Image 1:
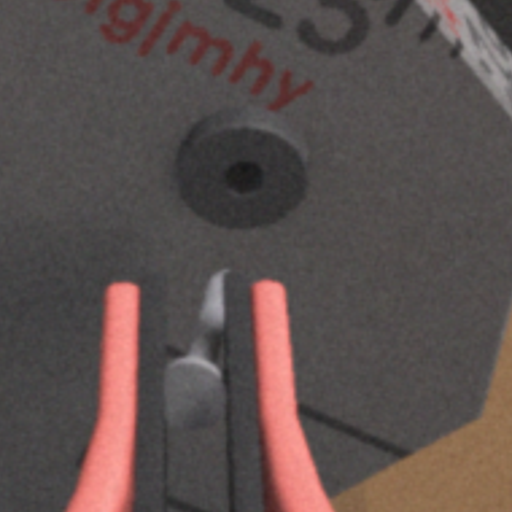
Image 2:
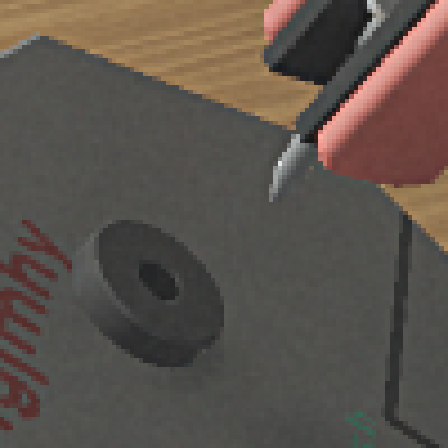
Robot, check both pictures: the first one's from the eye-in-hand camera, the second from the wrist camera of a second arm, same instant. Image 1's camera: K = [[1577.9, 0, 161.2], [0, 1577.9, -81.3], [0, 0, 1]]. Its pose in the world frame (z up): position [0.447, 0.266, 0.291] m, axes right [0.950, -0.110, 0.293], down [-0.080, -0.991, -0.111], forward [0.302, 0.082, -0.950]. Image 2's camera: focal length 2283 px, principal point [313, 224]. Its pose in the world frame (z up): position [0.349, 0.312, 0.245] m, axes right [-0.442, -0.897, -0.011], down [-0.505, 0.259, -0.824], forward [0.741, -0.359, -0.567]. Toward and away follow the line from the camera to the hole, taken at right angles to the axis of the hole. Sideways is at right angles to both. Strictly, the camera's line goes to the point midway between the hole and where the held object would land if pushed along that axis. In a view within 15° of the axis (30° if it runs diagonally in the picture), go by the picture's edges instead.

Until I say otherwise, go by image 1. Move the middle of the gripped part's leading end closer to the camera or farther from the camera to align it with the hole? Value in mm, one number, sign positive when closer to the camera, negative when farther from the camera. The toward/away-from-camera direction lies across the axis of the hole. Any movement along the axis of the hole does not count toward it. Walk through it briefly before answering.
Image 1: tip at [226, 271], hole at [243, 179]
Image 2: tip at [271, 201], hole at [160, 279]
Let g be the gap along the axis, d the offset away from image 1's camera, and s the offset to the right in image 1
s ≈ -2.5 mm
In image 1 it looks 9.4 mm out along the axis: 0.59 g + 0.81 d + 0.01 s = 9.4
In image 2 it looks 11.6 mm out along the axis: 0.84 g + 0.42 d + 0.35 s = 11.6
Solving: g = 14.2 mm, d = 1.3 mm
=> 1.3
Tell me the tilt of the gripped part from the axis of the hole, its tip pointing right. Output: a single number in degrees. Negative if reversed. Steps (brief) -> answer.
Tip at [226, 271]
20 mm back along its center line: [202, 353]
If it were straight, that would be at [232, 411]
The difference has a component of 25.8 px left
At about 10.84 px/mm, that's 25.8 / 10.84 = 2.4 mm
Its rear end leans asin(2.4 / 20) = 7° that way, so its tip points right
=> 7
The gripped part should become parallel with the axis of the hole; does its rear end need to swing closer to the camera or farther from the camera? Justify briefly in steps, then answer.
If it were straight, the gripped part would be seen about 39° from end-on
It's seen about 22° from end-on
Its rear end leans 39 - 22 = 17° closer to the camera, so its tip points farther from the camera
=> farther
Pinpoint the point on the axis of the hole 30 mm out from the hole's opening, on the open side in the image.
[256, 368]
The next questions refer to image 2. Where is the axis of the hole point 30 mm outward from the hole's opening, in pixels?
[360, 59]
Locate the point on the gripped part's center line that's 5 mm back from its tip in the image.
[293, 169]
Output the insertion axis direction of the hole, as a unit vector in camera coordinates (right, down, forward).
[-0.60, 0.63, 0.50]
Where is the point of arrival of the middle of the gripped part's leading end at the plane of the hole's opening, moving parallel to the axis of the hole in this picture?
[179, 302]
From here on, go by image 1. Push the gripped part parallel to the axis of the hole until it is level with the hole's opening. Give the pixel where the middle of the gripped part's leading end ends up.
[222, 188]
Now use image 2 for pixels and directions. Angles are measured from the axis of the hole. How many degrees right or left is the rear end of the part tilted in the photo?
6° left.
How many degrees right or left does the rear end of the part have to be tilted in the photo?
6° right.
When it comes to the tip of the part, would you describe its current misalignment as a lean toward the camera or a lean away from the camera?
Away
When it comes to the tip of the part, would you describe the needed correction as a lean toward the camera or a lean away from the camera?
Toward
